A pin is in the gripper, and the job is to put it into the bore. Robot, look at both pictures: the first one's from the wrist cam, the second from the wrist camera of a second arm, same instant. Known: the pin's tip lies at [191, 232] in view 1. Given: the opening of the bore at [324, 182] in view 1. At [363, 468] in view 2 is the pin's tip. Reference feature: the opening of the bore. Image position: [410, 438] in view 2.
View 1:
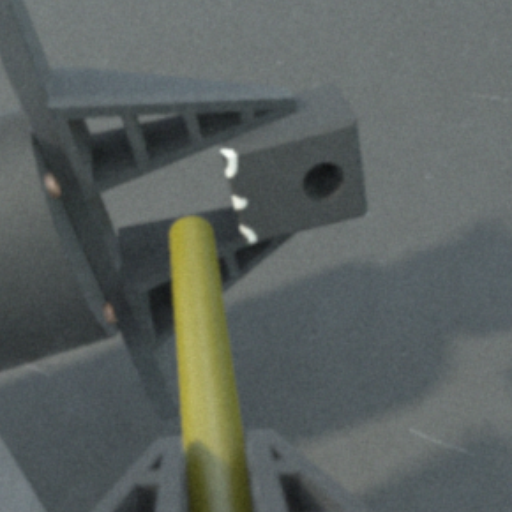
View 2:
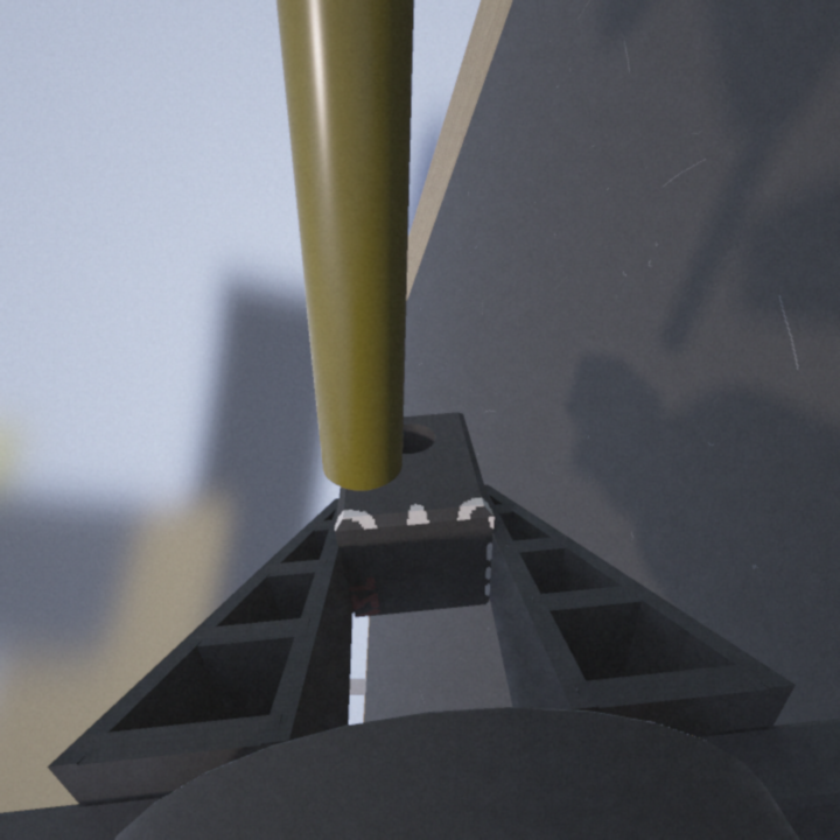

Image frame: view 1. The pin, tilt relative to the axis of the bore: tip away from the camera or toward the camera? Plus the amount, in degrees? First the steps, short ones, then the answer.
If it were straight, the pin would be seen about 30° from end-on
It's seen about 35° from end-on
Its back end leans 35 - 30 = 5° away from the camera, so its tip points toward the camera
=> toward, 5°
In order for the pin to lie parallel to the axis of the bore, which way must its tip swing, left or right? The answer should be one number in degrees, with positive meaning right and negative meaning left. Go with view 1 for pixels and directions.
0
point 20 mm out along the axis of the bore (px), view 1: [343, 226]
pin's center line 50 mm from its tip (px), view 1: [212, 434]
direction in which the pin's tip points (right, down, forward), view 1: [-0.10, -0.67, 0.73]
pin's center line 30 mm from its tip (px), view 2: [351, 145]
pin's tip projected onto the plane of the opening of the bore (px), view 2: [380, 571]
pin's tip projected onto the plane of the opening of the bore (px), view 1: [189, 192]
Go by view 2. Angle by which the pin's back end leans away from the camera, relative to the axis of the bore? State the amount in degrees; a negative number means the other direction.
0
